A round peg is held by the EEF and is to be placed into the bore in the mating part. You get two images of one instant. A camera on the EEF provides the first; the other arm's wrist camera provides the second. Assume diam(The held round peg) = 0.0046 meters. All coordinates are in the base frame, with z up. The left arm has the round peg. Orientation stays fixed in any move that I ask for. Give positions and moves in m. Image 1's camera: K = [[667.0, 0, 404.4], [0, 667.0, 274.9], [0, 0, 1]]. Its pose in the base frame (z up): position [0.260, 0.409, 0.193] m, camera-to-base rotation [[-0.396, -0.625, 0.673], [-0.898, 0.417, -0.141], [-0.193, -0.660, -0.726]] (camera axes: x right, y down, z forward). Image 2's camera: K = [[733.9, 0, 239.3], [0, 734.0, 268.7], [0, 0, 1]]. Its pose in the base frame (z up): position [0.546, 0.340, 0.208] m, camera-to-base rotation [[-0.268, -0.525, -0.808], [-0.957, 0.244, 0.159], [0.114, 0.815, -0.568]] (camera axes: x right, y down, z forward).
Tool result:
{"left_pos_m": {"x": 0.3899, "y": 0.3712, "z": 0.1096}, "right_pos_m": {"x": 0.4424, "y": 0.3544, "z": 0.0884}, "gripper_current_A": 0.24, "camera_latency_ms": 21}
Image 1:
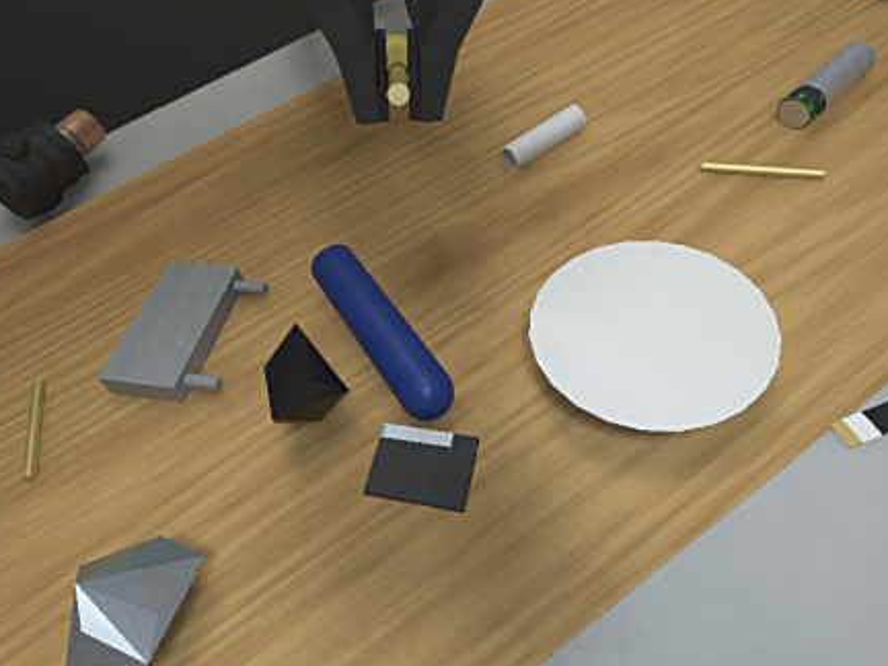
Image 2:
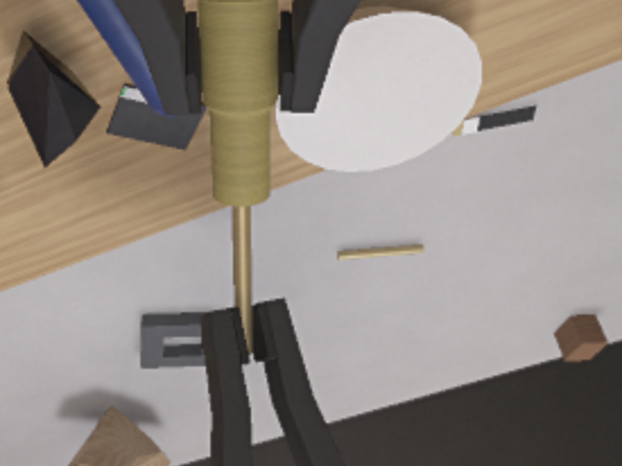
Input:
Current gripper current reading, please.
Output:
0.24 A
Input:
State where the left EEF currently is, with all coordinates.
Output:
{"x": 0.3899, "y": 0.3712, "z": 0.1096}
